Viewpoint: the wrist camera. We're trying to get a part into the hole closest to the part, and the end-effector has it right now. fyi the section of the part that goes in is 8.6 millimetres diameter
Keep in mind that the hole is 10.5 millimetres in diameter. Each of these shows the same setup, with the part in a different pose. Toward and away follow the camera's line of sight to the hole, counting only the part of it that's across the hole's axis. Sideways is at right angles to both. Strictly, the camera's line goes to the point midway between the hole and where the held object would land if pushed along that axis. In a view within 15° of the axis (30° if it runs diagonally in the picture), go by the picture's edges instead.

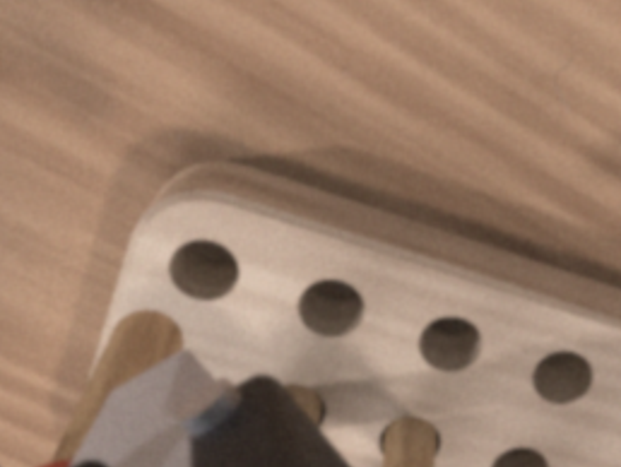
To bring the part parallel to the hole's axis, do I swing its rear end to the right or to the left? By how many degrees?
Left, 3°
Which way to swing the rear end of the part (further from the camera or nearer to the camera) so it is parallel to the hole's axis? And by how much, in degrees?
Further, 5°
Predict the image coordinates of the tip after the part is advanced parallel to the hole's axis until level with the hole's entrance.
(200, 246)
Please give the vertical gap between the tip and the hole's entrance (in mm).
30 mm

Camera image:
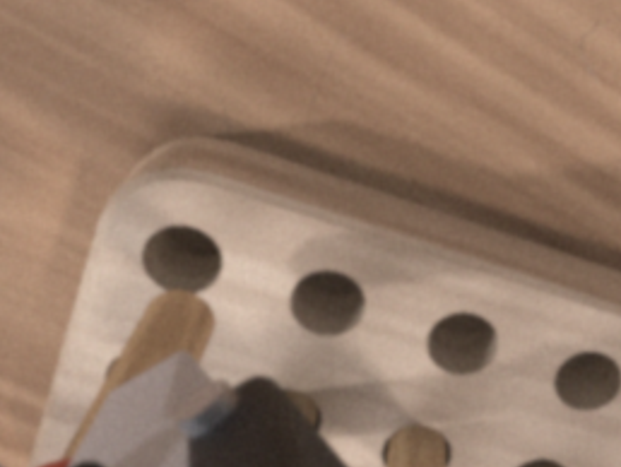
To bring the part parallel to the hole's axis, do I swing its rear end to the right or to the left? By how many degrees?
0°
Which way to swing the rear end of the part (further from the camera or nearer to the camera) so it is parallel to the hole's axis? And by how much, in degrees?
0°
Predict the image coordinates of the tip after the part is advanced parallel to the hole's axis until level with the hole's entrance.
(200, 280)
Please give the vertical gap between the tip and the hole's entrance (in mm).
11 mm

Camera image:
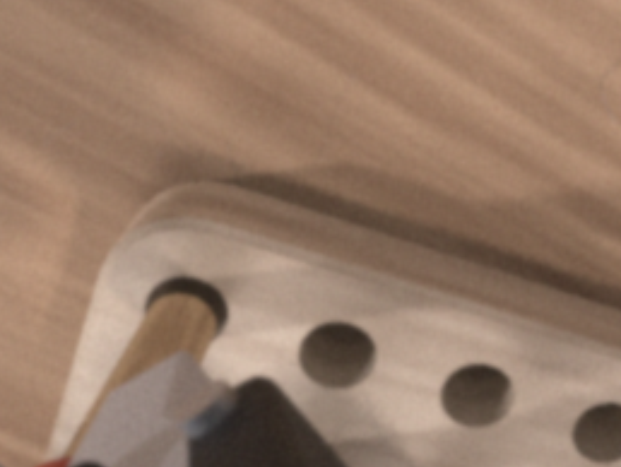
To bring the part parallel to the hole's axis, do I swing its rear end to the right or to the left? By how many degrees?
0°
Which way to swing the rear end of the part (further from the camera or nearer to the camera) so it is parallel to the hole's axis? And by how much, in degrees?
0°
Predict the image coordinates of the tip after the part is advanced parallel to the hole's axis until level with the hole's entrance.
(187, 312)
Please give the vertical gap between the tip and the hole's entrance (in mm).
3 mm

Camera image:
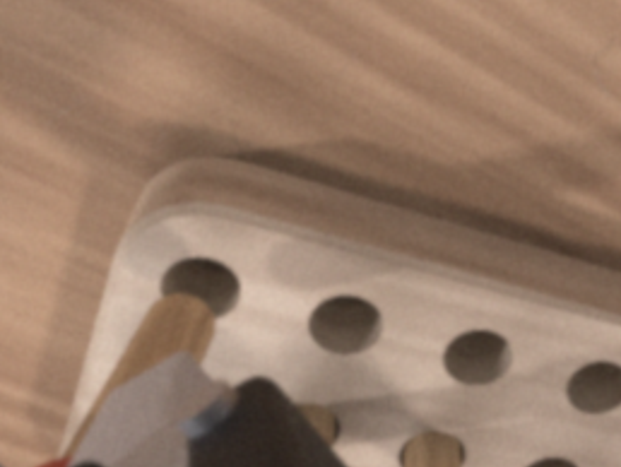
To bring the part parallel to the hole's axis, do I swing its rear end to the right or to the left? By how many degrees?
Right, 5°
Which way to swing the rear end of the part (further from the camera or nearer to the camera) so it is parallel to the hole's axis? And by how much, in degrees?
Further, 7°
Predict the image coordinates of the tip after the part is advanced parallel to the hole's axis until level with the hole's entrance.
(194, 281)
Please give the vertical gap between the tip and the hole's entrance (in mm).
9 mm

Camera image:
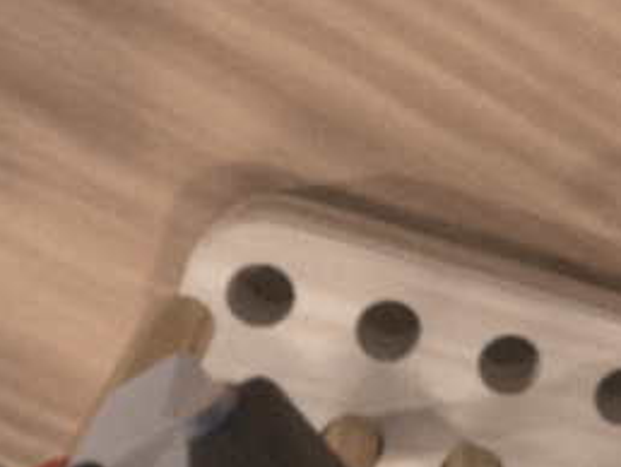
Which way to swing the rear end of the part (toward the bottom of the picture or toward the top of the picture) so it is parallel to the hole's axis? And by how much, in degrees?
Up, 8°
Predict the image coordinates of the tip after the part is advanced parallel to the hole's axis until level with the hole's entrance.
(225, 265)
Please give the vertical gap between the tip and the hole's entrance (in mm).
27 mm

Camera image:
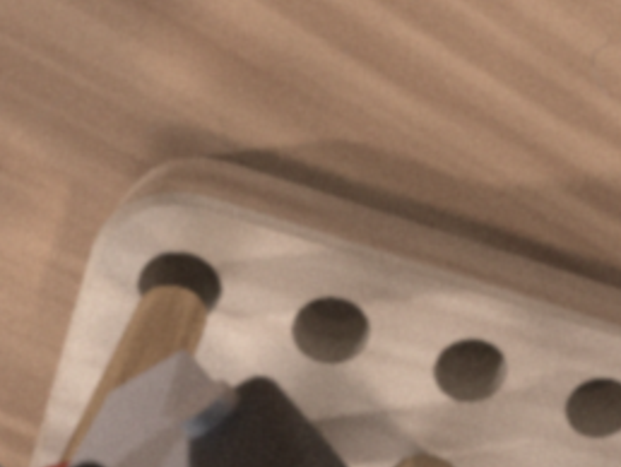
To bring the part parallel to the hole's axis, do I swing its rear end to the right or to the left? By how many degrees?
Left, 2°
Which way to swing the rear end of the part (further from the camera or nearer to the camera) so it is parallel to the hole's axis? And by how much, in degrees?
Nearer, 1°
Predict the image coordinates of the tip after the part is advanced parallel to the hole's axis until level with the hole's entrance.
(180, 297)
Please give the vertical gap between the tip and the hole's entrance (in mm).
4 mm

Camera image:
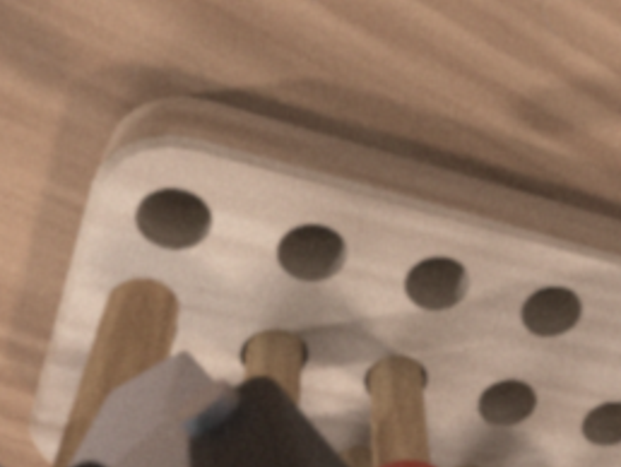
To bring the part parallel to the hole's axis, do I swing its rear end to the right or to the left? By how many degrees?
0°
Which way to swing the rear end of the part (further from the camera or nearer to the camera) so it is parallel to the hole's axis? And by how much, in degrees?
Further, 3°
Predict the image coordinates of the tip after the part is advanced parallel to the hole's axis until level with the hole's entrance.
(168, 212)
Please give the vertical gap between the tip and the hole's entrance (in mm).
24 mm
